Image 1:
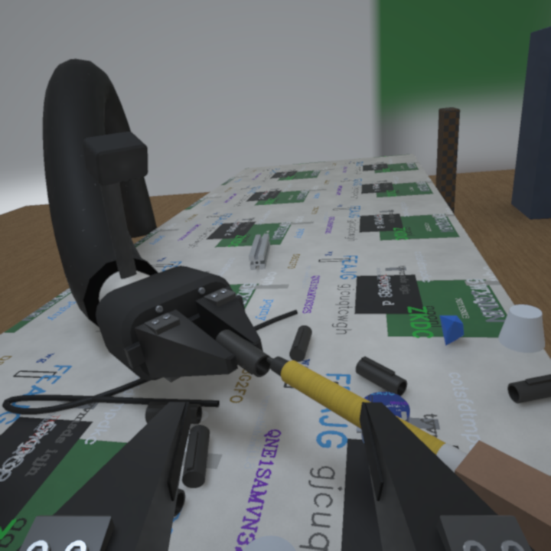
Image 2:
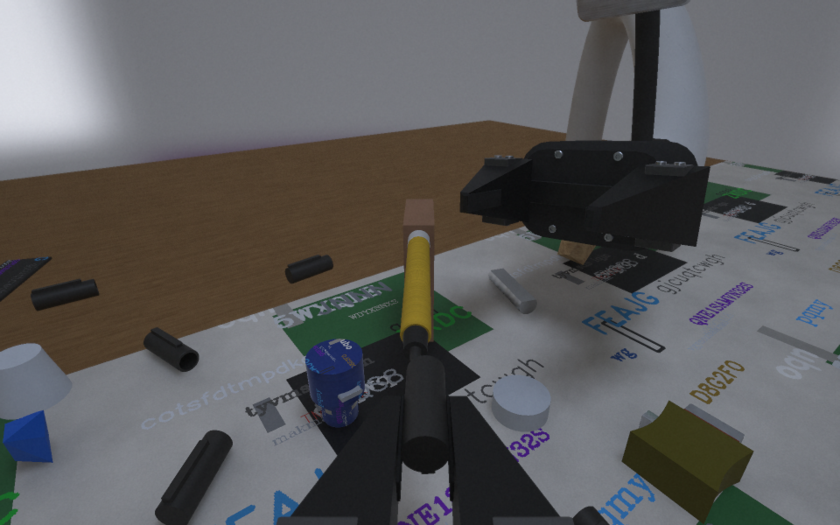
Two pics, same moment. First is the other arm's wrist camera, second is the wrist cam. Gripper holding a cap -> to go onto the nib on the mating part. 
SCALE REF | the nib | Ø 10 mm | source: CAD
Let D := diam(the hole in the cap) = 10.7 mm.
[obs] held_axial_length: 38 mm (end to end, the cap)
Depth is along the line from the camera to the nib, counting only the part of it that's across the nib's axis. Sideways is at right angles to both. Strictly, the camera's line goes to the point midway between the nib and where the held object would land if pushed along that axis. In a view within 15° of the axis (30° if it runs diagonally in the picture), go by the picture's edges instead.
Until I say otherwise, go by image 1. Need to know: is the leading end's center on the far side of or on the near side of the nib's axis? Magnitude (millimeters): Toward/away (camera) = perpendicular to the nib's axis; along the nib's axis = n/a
Near side, 0.2 mm
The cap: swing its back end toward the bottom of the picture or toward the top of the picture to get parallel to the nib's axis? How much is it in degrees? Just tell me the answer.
Down, 2°
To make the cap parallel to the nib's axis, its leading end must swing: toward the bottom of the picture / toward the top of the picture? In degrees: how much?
Up, 2°
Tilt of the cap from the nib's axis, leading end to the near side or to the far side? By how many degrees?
Far side, 2°
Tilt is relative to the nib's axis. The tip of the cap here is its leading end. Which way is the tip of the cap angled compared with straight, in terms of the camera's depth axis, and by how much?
Away from the camera, 2°
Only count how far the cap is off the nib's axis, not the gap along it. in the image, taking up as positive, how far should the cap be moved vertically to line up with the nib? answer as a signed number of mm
+4.9 mm
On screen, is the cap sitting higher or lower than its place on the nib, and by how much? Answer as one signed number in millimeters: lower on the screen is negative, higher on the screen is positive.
-4.9 mm
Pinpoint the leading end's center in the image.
(263, 366)
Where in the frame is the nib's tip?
(268, 359)
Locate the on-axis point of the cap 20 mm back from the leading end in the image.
(241, 351)
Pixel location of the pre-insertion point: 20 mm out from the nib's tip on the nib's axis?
(246, 346)
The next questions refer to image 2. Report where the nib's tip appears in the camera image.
(414, 363)
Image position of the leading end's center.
(425, 370)
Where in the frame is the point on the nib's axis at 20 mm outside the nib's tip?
(413, 403)
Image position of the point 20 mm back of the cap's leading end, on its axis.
(425, 409)
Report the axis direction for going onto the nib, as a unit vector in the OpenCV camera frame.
[0.00, -0.44, 0.90]
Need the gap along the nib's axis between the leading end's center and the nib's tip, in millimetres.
0.7 mm
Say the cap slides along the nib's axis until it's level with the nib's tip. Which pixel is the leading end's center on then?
(425, 369)
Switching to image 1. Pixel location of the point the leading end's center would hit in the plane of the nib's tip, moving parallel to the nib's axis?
(264, 366)
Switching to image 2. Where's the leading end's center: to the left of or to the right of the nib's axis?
Right
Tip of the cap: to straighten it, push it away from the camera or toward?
Toward
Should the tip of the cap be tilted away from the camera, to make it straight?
No
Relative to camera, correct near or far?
Near
